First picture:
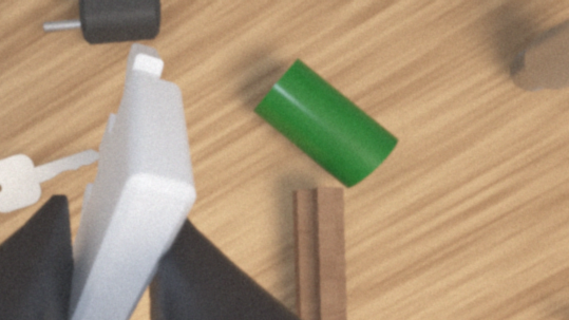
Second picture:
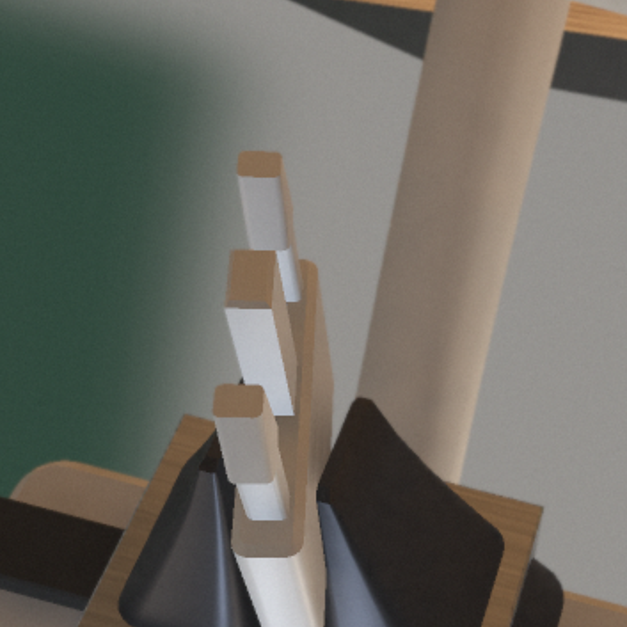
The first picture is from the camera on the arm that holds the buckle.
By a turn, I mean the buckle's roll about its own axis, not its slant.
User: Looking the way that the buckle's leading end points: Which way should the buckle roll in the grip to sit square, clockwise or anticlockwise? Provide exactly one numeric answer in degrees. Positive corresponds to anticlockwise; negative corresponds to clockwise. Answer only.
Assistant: 17
